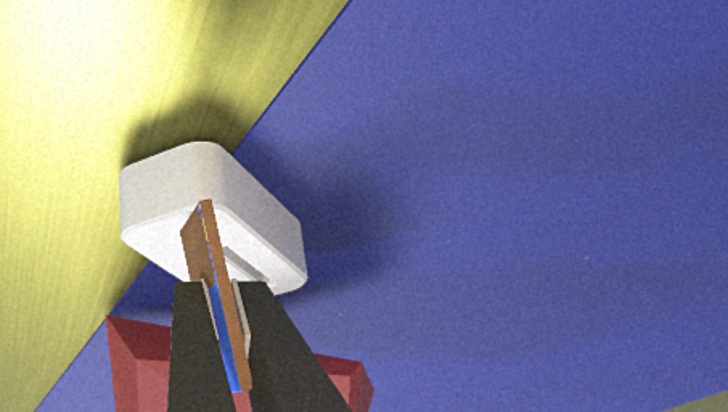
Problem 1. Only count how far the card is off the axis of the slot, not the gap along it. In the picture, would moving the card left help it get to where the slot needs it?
No
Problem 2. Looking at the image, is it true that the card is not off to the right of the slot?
Yes
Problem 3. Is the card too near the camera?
Yes
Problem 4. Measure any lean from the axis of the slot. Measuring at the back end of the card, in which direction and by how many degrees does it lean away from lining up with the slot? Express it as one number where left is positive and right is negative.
-7°
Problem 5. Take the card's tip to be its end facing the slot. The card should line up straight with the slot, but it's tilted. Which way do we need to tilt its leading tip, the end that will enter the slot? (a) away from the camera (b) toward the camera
a
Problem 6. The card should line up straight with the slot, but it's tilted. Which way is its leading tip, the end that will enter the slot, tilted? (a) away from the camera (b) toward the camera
b
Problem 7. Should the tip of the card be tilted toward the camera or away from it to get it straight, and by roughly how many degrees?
Away from the camera, 17°
